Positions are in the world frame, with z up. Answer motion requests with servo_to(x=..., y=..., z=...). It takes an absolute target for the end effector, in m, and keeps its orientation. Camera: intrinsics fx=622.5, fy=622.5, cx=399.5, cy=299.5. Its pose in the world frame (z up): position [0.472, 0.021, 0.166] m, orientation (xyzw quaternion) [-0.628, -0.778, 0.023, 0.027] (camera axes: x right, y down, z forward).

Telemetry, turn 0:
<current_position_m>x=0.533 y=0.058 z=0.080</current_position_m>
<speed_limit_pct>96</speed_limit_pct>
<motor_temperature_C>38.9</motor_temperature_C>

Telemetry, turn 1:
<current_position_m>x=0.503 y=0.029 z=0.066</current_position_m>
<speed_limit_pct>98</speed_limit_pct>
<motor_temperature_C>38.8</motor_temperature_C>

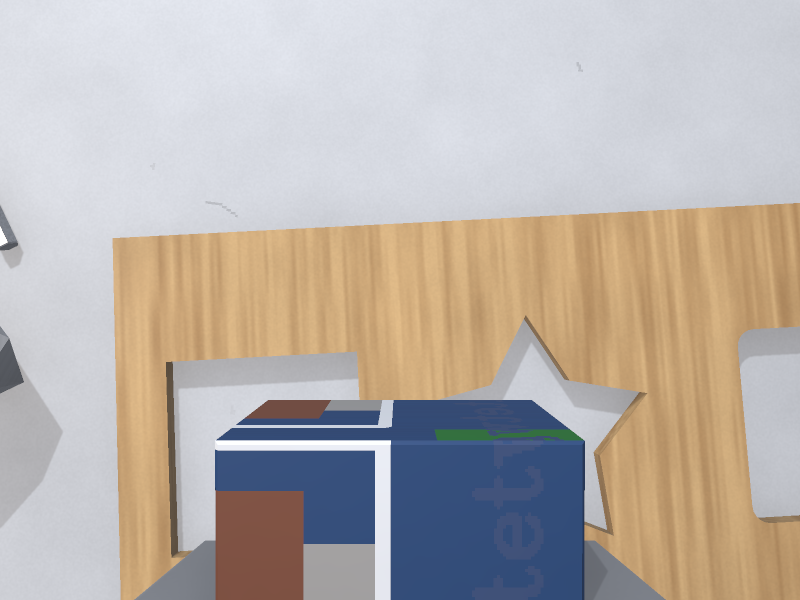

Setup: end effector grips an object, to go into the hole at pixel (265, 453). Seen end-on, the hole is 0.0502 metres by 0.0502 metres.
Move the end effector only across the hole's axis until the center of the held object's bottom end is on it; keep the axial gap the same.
servo_to(x=0.507, y=-0.005, z=0.066)

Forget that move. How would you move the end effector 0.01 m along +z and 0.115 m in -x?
servo_to(x=0.388, y=0.029, z=0.076)
